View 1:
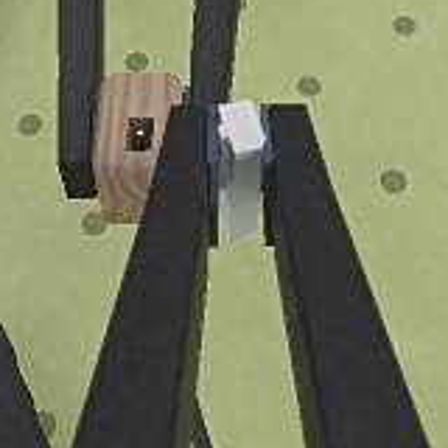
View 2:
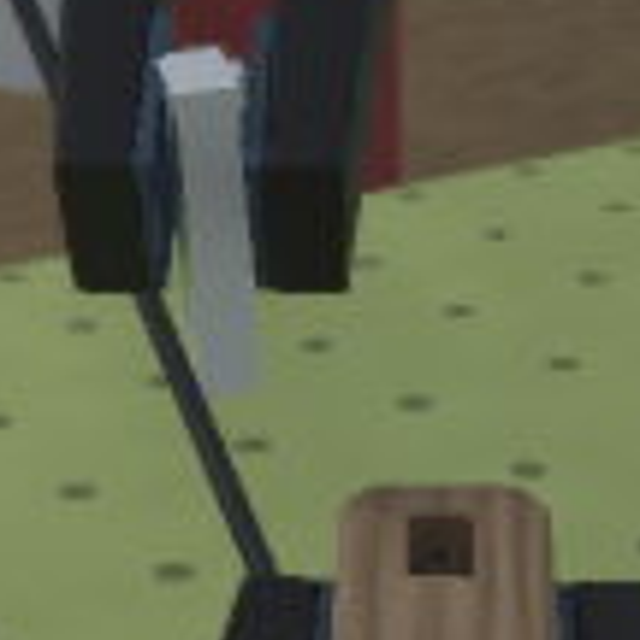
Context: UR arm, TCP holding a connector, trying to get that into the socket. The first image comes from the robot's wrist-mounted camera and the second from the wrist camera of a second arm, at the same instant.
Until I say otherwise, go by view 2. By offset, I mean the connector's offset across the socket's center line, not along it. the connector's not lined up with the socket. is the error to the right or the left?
to the left
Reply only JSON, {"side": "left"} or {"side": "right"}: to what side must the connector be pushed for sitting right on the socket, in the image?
{"side": "right"}
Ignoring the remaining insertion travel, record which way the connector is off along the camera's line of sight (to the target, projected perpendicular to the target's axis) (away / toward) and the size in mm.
Away, 23 mm
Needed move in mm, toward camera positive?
23 mm
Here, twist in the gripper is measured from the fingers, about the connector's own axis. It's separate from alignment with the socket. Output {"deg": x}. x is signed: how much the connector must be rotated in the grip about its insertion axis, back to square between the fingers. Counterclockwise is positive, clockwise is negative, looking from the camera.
{"deg": -15.8}
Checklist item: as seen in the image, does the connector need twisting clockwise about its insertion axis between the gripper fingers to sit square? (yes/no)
Yes
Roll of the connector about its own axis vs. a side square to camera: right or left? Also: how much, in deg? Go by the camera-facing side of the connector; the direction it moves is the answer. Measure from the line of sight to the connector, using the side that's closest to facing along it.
right, 8.1°
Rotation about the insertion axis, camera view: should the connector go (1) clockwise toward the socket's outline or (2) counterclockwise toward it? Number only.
1
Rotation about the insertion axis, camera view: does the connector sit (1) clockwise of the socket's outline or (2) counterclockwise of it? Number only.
2
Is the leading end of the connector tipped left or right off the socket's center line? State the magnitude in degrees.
right, 2.6°
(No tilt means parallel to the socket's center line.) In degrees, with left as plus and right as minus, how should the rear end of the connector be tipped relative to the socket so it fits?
-2.6°
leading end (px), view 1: (236, 221)
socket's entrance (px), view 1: (139, 133)
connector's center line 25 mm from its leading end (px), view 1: (241, 139)
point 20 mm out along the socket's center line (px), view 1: (132, 64)
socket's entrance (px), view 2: (439, 543)
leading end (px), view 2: (225, 375)
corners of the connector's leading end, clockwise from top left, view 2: (189, 359), (244, 349), (262, 392), (205, 401)
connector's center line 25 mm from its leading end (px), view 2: (200, 113)
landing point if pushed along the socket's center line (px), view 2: (226, 392)
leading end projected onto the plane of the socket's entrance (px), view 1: (236, 227)
